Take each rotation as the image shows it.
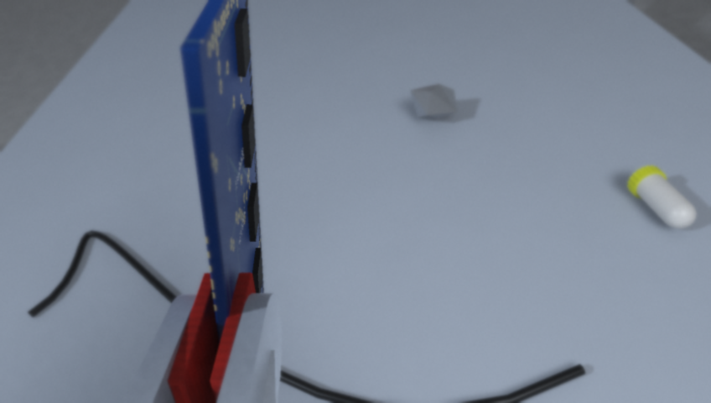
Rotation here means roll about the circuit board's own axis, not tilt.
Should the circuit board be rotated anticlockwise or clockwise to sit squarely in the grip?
anticlockwise
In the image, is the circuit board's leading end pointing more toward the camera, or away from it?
away
